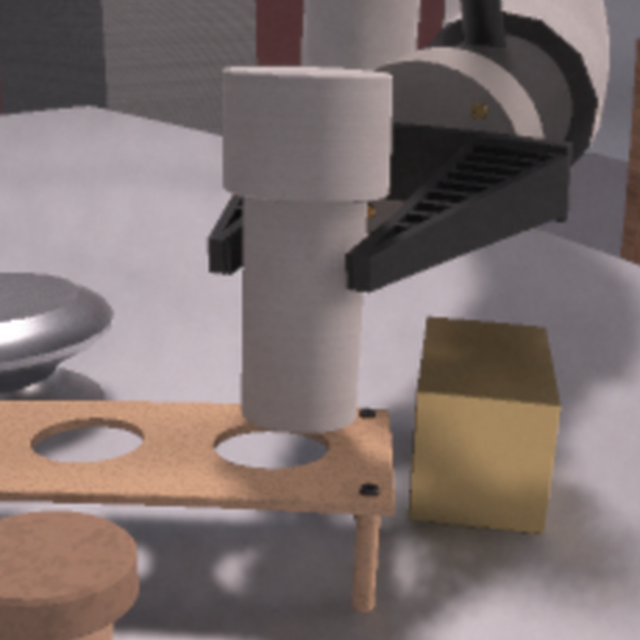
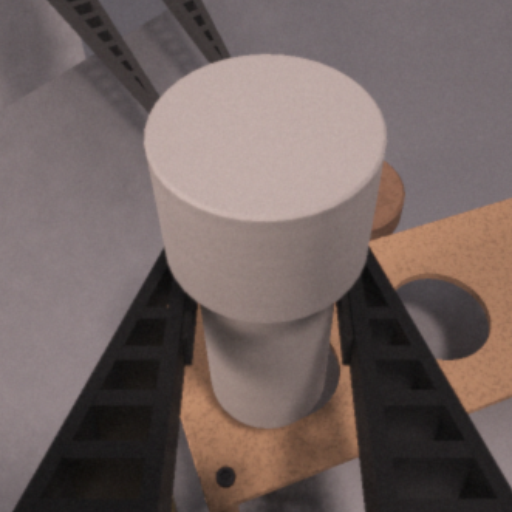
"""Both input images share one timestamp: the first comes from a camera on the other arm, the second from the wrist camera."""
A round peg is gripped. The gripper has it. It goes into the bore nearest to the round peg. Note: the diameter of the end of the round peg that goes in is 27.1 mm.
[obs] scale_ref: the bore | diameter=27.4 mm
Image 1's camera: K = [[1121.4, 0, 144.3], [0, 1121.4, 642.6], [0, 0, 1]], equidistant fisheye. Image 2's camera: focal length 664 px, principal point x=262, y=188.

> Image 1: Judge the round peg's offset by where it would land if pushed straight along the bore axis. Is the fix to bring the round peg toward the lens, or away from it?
Toward the lens, 3.1 mm.
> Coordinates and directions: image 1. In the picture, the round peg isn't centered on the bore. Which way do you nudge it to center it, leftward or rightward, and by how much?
Leftward, 6.2 mm
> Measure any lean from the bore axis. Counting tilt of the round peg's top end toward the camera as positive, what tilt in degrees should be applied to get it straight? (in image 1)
2°
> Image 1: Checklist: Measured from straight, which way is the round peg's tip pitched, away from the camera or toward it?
The tip is pitched 2° toward the camera.
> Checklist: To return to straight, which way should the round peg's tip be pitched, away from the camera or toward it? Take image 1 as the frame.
The tip should be pitched 2° away from the camera.
